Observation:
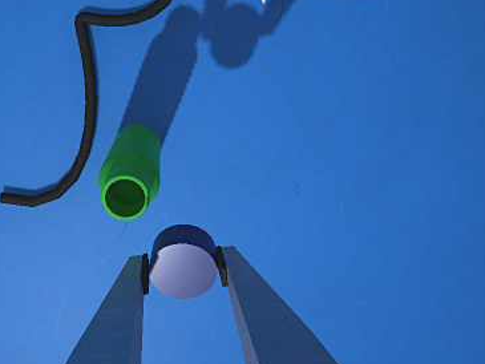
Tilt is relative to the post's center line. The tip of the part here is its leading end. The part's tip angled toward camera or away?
toward
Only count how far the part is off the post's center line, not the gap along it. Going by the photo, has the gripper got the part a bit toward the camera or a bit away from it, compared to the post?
A bit away from the camera, 16 mm.
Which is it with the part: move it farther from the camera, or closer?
Move it closer to the camera, 16 mm.
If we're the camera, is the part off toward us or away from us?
away from us
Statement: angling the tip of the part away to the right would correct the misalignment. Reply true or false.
false
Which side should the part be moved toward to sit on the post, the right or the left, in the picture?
left
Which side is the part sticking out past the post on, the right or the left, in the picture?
right
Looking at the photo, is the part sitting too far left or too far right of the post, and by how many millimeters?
Too far right, 21 mm
